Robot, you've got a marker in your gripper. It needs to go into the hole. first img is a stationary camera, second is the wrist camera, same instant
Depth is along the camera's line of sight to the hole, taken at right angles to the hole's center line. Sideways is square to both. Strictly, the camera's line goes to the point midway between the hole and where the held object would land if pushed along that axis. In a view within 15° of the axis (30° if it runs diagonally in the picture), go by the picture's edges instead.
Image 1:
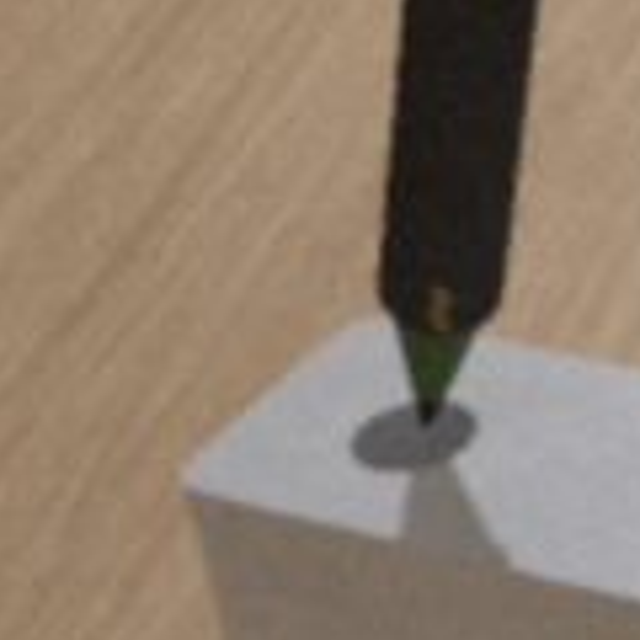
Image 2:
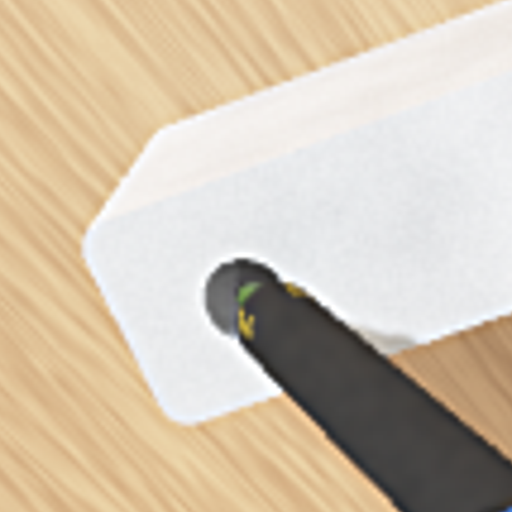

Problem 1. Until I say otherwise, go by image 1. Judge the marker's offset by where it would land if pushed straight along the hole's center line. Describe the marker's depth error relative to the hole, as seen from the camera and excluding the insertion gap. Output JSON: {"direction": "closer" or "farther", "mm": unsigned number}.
{"direction": "farther", "mm": 1.4}

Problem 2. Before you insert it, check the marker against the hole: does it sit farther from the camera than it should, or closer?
Farther

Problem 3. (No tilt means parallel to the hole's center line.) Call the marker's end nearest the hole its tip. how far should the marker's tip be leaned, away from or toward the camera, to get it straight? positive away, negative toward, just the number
-19°

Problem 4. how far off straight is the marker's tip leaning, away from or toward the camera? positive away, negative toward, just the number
+19°
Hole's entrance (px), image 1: x=414, y=436
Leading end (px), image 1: x=426, y=422
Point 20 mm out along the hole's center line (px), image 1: x=378, y=268
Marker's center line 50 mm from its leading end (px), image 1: x=463, y=71
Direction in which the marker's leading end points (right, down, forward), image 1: [-0.21, 0.72, 0.67]
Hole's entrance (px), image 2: x=246, y=300
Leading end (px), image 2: x=240, y=289
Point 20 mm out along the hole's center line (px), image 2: x=231, y=344
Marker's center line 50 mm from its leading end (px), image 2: x=348, y=388
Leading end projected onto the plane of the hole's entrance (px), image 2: x=241, y=288
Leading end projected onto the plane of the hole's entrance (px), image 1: x=426, y=425

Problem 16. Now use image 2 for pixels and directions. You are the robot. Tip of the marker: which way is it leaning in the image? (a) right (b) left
b

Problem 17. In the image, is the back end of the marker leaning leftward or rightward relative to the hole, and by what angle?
Rightward, 19°
